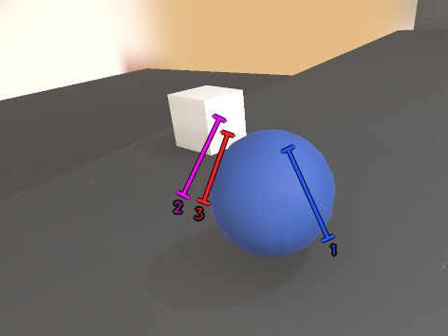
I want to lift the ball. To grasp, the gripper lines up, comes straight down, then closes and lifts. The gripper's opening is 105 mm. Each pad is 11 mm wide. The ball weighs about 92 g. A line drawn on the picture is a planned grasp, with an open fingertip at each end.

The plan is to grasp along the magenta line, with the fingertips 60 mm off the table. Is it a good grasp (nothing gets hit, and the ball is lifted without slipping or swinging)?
No.
